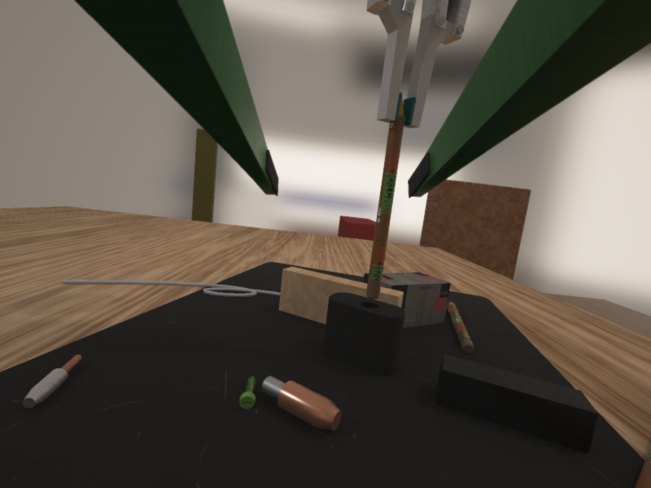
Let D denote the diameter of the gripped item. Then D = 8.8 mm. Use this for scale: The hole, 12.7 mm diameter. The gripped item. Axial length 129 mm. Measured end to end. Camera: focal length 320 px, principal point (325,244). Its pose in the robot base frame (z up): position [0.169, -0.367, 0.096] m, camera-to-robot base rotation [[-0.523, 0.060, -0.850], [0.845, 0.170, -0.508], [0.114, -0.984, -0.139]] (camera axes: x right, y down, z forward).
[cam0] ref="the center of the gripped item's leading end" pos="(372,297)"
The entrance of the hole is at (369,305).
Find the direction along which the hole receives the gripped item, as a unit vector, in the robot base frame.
[0.00, 0.00, -1.00]

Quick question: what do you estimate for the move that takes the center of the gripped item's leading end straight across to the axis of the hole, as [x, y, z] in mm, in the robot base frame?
[-1.2, -1.5, 0.0]

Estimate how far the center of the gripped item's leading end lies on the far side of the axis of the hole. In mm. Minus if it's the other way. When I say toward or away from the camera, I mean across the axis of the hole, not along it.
-1.7

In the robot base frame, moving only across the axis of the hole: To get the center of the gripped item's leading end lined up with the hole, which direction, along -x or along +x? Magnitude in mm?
-x, 1.2 mm

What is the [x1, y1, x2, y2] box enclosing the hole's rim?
[360, 301, 379, 308]

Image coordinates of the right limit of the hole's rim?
(379,306)

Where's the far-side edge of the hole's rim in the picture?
(370,302)

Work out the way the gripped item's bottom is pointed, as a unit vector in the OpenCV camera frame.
[-0.11, 0.98, 0.14]

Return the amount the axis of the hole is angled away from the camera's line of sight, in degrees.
72.3°

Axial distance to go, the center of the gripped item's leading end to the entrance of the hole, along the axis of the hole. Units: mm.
6.1 mm

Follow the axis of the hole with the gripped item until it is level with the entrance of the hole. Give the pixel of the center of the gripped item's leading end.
(371,306)

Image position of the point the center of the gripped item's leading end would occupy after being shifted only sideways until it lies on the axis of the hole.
(371,296)

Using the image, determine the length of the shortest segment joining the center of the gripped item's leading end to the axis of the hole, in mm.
2.0 mm
